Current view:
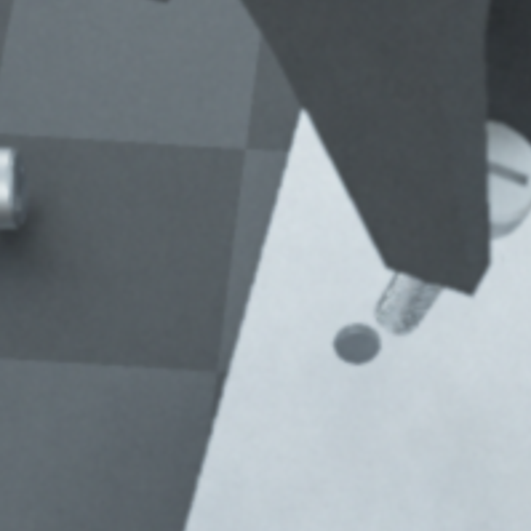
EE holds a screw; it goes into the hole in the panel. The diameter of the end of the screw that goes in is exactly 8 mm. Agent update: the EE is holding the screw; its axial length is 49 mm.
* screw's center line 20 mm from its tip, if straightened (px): [394, 241]
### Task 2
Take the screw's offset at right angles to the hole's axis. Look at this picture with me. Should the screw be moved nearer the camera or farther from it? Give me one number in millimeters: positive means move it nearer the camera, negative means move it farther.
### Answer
-4 mm
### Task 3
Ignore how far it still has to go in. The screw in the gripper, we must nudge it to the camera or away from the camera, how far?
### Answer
Away from the camera, 4 mm.
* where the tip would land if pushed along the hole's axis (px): [398, 360]
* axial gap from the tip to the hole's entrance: 14 mm
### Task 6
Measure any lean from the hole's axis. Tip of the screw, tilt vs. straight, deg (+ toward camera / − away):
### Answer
-9°
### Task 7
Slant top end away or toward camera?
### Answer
away
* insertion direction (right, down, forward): [-0.03, 0.38, 0.93]
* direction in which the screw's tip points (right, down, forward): [-0.32, 0.23, 0.92]
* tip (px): [396, 314]
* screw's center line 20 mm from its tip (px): [431, 261]
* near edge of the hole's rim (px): [358, 365]
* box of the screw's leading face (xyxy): [374, 292, 419, 337]
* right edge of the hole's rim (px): [381, 342]
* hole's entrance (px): [357, 343]
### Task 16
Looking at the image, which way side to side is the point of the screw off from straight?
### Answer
Left
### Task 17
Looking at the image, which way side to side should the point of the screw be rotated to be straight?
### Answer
Right
